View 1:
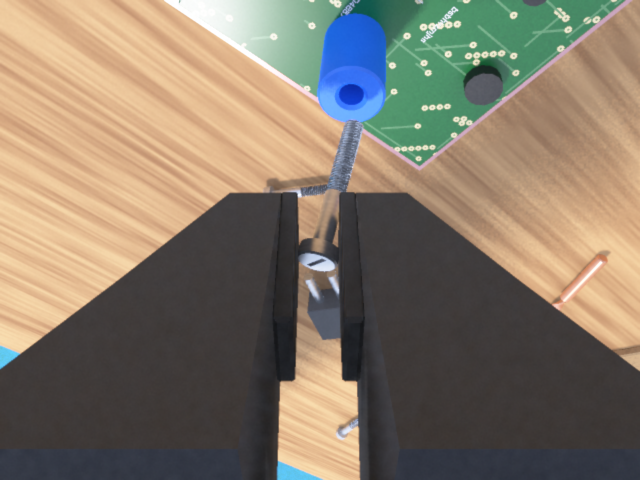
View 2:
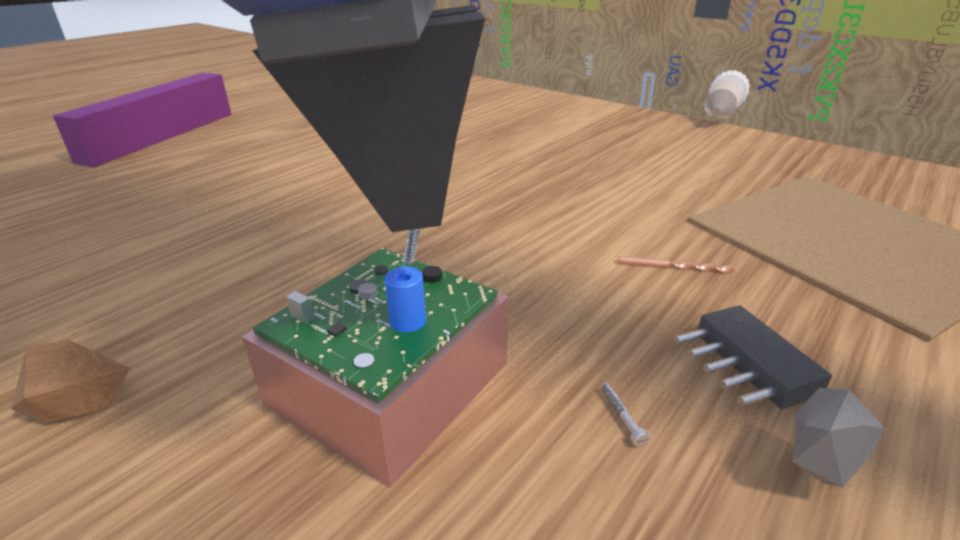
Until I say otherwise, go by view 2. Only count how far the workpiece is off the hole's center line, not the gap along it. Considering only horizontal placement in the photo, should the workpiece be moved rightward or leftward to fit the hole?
It should be moved leftward.
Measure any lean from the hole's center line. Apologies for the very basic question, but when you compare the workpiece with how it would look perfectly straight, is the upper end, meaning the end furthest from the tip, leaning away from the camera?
No
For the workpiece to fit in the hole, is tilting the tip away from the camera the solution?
No
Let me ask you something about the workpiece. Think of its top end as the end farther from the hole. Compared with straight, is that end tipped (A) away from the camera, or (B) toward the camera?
B
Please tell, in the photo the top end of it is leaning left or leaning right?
right
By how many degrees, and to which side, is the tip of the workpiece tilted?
13° to the left
